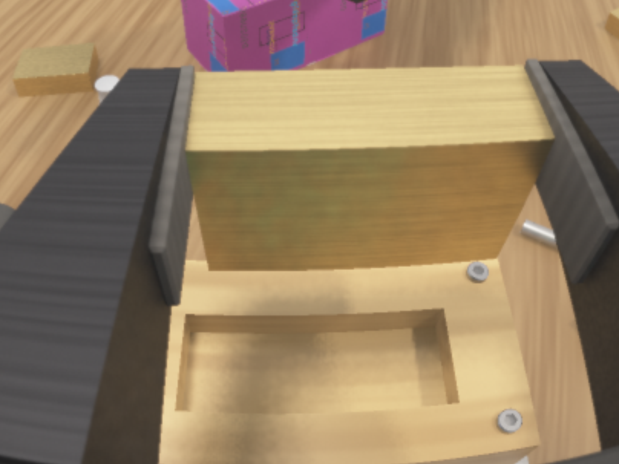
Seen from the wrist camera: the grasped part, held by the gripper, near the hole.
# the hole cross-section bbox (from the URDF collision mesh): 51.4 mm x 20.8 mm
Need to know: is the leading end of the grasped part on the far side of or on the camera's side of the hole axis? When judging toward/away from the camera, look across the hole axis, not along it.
far side
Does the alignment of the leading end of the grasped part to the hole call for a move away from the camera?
no
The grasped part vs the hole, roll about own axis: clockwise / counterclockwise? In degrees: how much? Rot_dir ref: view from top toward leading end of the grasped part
0.2° counterclockwise
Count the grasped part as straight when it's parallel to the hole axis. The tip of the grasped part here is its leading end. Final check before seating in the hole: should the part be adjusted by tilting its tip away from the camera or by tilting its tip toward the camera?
It should be adjusted by tilting its tip 3.0° toward the camera.
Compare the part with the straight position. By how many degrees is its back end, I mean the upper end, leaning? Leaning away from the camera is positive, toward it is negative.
-3.0°
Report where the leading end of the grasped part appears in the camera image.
(353, 232)
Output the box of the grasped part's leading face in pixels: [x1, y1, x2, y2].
[208, 190, 496, 271]
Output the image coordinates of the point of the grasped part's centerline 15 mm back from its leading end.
(362, 172)
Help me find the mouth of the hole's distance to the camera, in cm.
11.5 cm
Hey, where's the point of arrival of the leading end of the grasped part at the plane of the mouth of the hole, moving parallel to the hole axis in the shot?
(338, 320)
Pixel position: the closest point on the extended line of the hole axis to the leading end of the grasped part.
(328, 282)
